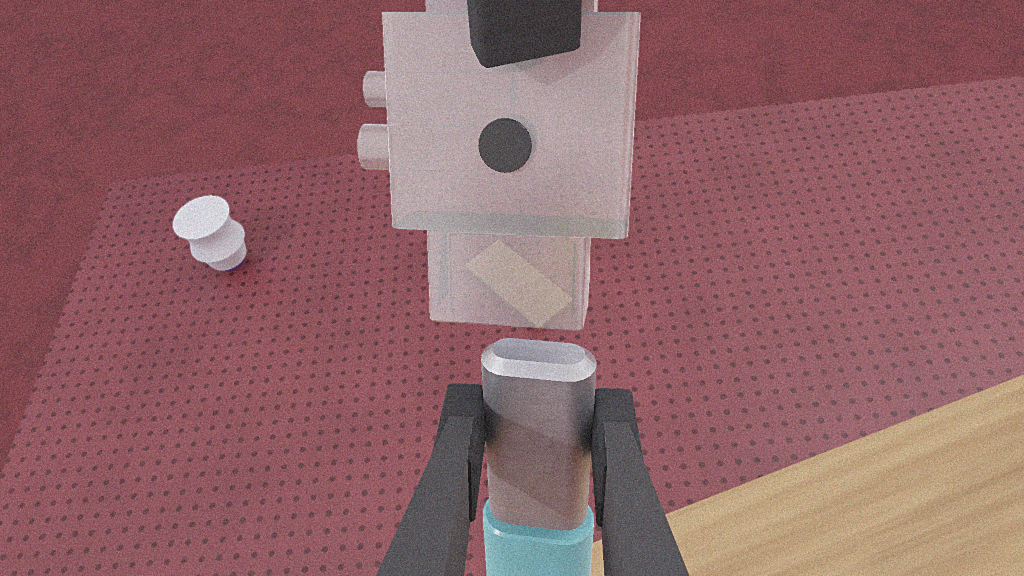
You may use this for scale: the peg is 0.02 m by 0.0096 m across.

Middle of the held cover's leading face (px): [511, 311]
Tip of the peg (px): [538, 351]
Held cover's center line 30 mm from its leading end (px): [512, 125]
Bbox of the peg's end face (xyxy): [492, 338, 584, 364]
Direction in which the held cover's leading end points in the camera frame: [-0.01, 0.95, 0.32]
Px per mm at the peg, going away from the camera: 3.8
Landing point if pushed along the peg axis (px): [512, 350]
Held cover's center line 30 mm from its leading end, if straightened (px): [507, 141]
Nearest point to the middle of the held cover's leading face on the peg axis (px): [538, 311]

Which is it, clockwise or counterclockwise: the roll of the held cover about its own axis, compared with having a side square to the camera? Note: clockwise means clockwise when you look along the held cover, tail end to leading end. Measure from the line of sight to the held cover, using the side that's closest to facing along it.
Clockwise

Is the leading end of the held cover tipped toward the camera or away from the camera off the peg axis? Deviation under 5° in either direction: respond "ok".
Toward

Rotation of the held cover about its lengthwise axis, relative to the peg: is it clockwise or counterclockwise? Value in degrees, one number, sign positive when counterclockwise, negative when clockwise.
0

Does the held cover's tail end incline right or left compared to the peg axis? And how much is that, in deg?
Right, 1°
